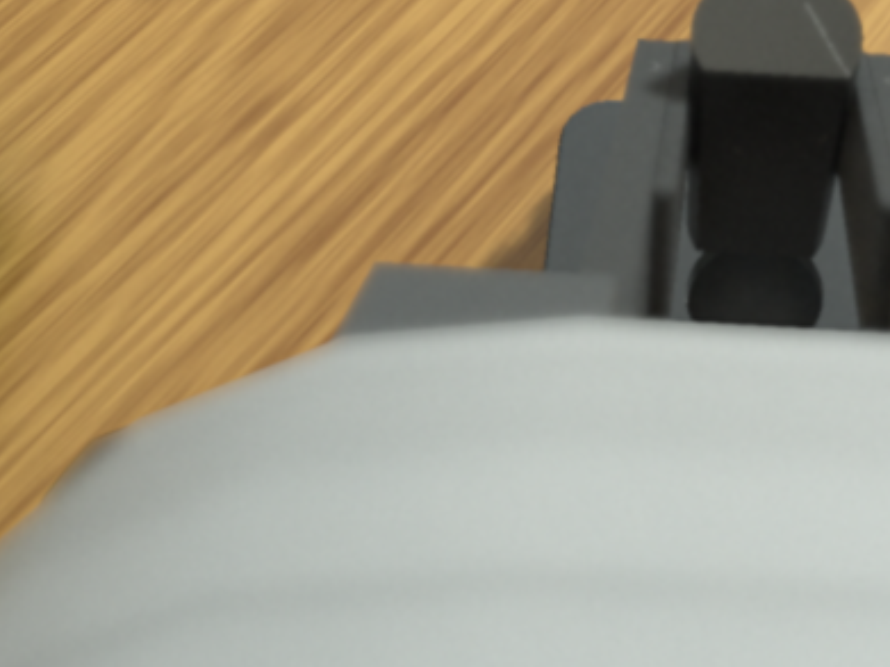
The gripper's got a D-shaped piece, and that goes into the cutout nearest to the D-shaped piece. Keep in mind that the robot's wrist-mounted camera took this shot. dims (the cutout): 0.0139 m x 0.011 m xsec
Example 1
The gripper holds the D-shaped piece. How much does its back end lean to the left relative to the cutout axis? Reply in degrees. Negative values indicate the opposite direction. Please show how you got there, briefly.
Lower end at (756, 218)
30 mm back along its center line: (776, 41)
If it were straight, that would be at (755, 43)
The difference has a component of 20.9 px to the right
At about 12.66 px/mm, that's 20.9 / 12.66 = 1.7 mm
Its back end leans asin(1.7 / 30) = 3° that way, so its lower end points to the left
Final answer: -3
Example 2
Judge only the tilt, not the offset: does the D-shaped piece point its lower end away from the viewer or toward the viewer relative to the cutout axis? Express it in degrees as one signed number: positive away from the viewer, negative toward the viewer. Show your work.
Lower end at (756, 218)
30 mm back along its center line: (776, 41)
If it were straight, that would be at (755, 43)
The difference has a component of 1.8 px away from the viewer
At about 10.45 px/mm, that's 1.8 / 10.45 = 0.2 mm
Its back end leans asin(0.2 / 30) = 0° that way
Final answer: 0
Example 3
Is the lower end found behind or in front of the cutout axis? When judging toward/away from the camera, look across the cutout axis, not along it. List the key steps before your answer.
Lower end at (756, 218), cutout at (754, 293)
Gap along the axis ≈ 8.8 mm
Pushed straight in, it lands at (756, 258)
Its miss has a component of 34.7 px away from the viewer
Scale that way ≈ 9.05 px/mm
Offset = 34.7 / 9.05 = 3.8 mm
Final answer: behind
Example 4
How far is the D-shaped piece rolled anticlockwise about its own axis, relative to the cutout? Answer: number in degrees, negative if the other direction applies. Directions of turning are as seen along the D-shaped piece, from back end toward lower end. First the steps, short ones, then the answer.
Across its lower end, its midline runs from (686, 214) to (826, 222)
Matched to the cutout, that would run from (686, 215) to (826, 222)
So it's rolled about 0°
Final answer: 0
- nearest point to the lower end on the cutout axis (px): (754, 254)
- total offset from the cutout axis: 3.8 mm
